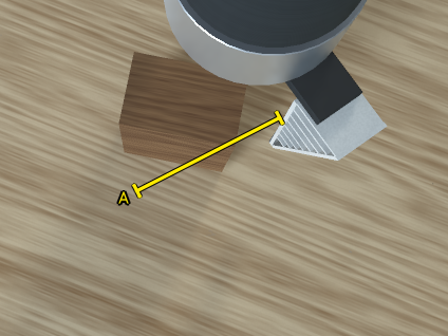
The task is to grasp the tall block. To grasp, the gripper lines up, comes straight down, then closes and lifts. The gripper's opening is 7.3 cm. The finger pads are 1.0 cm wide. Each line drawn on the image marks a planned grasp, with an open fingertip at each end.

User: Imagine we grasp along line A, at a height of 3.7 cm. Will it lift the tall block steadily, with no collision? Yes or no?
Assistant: No
